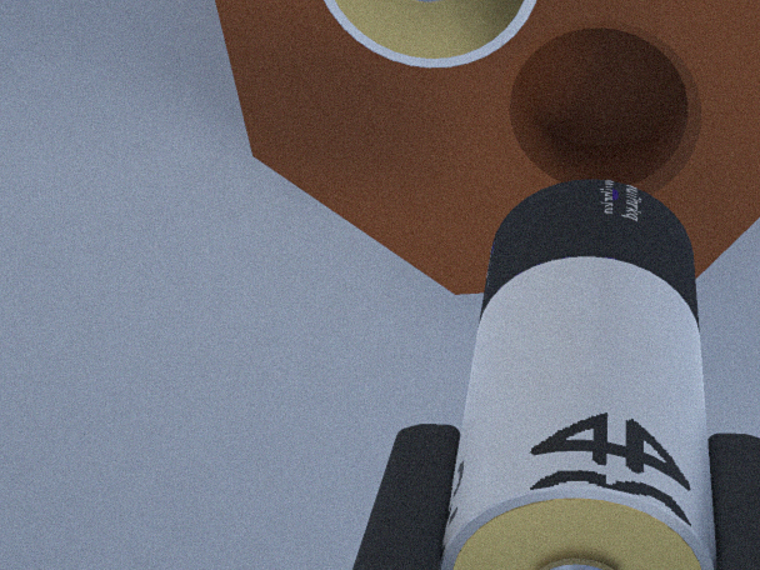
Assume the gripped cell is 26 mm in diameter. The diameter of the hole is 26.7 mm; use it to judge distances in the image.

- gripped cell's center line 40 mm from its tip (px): [581, 505]
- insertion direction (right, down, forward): [0.03, -0.43, 0.90]
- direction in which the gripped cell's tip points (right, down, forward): [0.03, -0.50, 0.86]
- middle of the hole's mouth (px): [598, 116]
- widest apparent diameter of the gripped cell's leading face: 202 px
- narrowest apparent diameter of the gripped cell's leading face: 163 px
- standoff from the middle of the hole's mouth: 30 mm
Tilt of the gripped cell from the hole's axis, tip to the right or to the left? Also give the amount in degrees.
left, 1°
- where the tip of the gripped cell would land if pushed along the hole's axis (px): [598, 156]
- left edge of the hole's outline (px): [508, 111]
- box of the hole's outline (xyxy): [509, 33, 688, 195]
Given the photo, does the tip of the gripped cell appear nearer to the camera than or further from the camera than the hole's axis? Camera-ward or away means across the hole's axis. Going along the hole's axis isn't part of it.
further
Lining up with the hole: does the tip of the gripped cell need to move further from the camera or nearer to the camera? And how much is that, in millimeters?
nearer, 7 mm
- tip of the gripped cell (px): [592, 262]
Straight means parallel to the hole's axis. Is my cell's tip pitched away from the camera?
No.
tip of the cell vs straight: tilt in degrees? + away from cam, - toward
-5°
